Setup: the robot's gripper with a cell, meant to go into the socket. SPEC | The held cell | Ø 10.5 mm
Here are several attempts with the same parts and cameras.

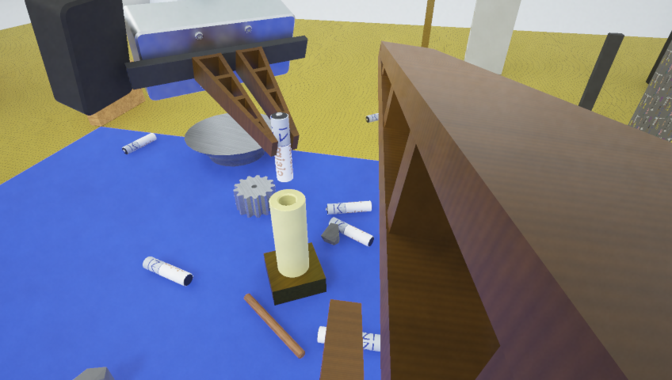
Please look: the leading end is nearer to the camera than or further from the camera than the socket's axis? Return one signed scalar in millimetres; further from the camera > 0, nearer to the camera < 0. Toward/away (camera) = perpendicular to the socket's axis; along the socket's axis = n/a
0.0
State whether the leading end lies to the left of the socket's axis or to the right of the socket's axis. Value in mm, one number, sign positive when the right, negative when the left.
0.0
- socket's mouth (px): (287, 199)
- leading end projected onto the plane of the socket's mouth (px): (287, 199)
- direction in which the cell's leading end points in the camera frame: [0.00, 0.81, 0.59]

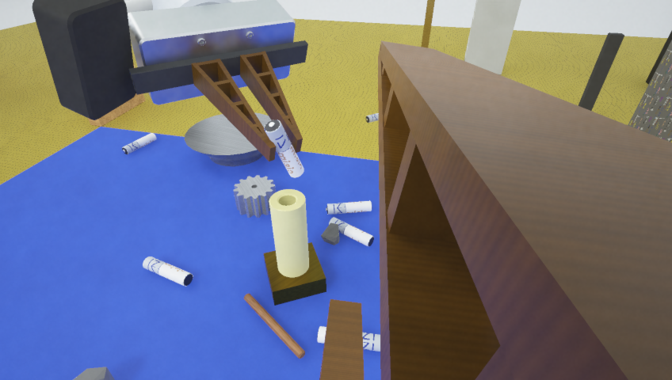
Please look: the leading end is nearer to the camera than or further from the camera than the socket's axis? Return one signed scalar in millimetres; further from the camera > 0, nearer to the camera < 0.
9.5
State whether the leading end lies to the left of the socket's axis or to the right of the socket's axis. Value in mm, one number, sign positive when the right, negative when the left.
8.0
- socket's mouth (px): (287, 199)
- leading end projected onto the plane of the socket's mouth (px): (298, 190)
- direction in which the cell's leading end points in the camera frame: [0.24, 0.58, 0.78]

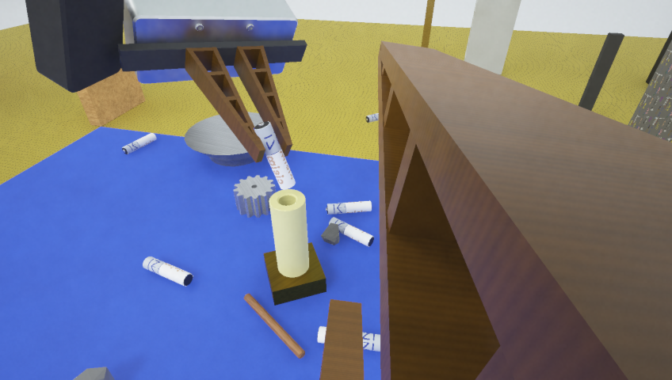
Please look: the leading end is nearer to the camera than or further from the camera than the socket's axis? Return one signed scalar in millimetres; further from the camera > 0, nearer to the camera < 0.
-1.6
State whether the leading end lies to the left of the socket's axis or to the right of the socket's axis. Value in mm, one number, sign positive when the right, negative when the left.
1.4
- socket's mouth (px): (287, 199)
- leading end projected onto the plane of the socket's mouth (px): (289, 200)
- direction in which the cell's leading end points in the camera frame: [0.29, 0.81, 0.51]

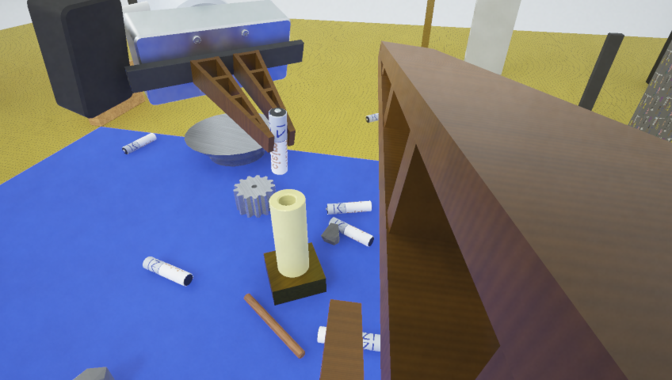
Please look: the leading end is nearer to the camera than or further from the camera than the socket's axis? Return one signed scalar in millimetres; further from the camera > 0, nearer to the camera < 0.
6.2
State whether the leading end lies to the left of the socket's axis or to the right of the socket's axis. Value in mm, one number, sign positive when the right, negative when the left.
-3.1
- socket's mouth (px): (287, 199)
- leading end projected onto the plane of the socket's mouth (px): (282, 194)
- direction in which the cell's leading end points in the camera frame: [-0.08, 0.72, 0.68]
